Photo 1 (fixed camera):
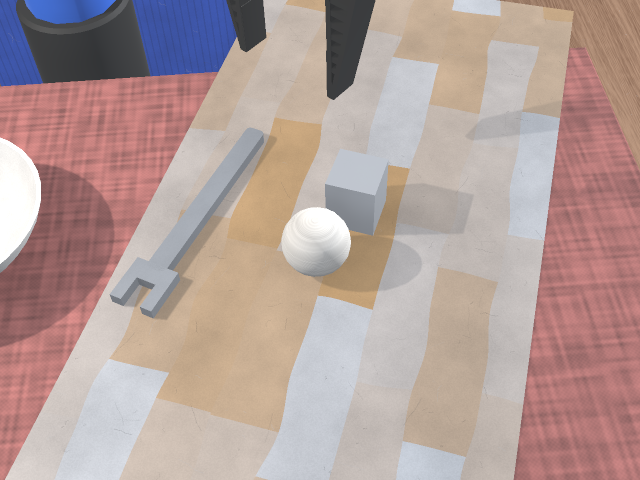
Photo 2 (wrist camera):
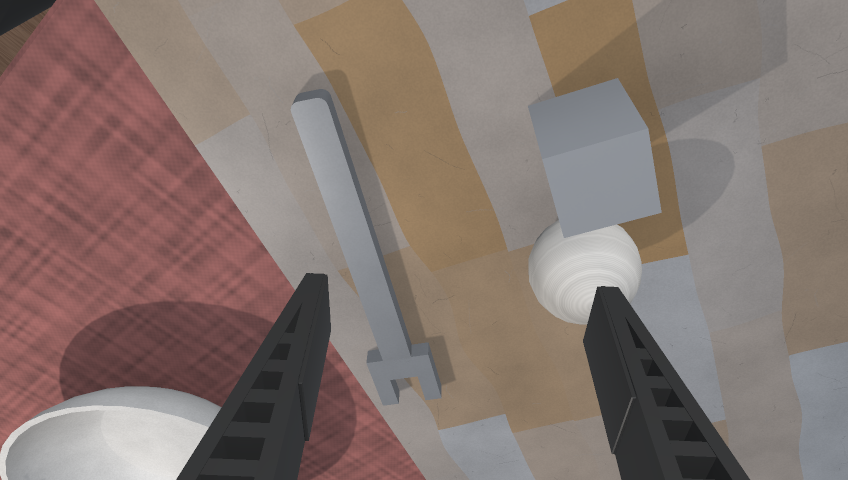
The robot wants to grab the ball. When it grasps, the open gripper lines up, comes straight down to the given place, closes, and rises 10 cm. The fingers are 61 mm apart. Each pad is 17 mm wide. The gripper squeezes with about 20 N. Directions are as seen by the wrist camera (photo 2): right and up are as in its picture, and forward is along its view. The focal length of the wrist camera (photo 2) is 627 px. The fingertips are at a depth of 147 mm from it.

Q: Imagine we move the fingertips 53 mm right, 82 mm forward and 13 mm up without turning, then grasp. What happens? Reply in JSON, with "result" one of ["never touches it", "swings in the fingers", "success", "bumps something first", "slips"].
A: {"result": "success"}
